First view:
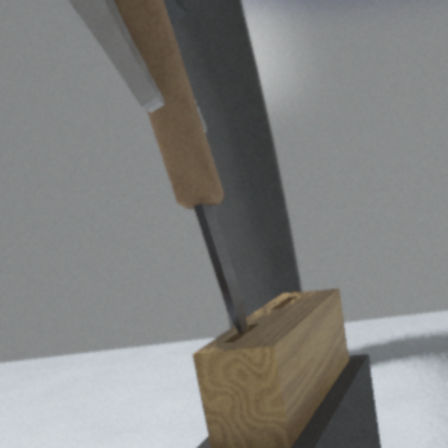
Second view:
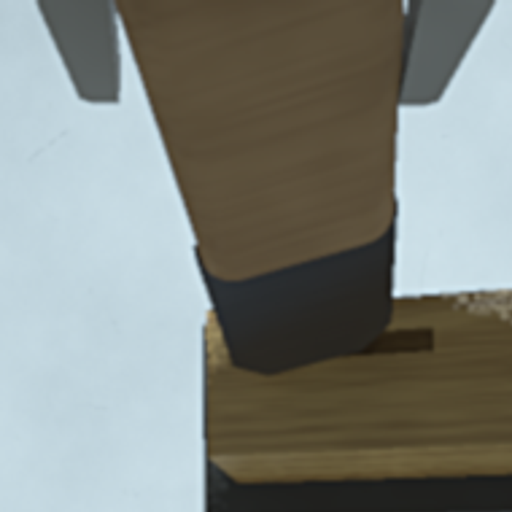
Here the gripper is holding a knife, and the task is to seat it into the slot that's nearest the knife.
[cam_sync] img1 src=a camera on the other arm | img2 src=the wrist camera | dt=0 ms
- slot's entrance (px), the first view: [241, 333]
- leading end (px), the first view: [243, 330]
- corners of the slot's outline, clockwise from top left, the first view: [222, 343], [248, 324], [259, 323], [234, 342]
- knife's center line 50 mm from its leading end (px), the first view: [190, 163]
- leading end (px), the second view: [313, 360]
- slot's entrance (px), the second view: [350, 344]
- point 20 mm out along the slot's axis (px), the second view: [343, 302]
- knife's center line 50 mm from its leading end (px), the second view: [284, 158]
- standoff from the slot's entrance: 1.9 mm
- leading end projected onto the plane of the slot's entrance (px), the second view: [314, 363]
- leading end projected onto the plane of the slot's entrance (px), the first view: [244, 336]
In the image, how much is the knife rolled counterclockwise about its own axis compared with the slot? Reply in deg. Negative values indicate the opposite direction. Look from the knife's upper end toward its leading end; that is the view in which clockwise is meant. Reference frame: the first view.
13
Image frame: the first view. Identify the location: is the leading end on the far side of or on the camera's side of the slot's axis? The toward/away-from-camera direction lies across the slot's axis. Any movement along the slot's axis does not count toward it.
camera's side
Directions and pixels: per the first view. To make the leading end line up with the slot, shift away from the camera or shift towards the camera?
away
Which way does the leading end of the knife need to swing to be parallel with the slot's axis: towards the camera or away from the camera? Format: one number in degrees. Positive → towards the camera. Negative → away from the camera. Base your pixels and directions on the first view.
-4
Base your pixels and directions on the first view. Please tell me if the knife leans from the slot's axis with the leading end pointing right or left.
right
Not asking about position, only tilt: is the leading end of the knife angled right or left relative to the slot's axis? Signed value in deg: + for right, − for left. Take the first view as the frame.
7
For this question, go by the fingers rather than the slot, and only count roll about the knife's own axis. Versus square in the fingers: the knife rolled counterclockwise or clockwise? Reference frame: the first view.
counterclockwise
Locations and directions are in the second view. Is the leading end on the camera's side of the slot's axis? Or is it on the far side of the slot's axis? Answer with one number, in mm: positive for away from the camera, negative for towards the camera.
-1.3
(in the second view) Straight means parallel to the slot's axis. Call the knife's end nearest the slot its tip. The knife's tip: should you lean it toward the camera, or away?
away
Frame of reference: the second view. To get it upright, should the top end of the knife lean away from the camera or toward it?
toward
